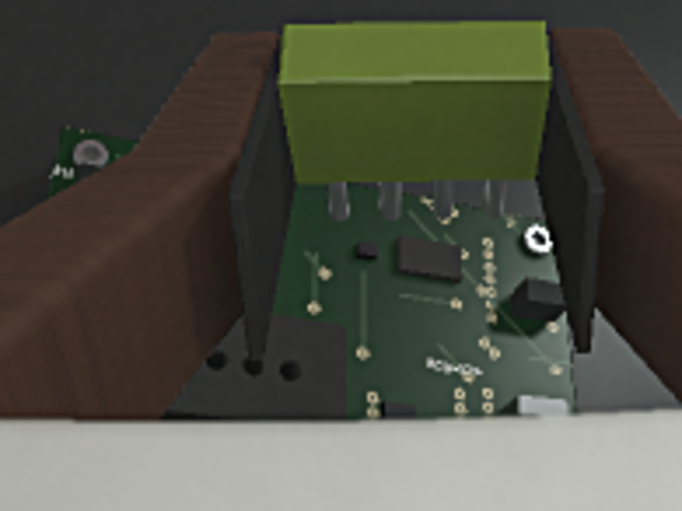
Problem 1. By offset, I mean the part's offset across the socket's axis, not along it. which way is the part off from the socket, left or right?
right

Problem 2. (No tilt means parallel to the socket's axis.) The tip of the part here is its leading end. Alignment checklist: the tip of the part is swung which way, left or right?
right
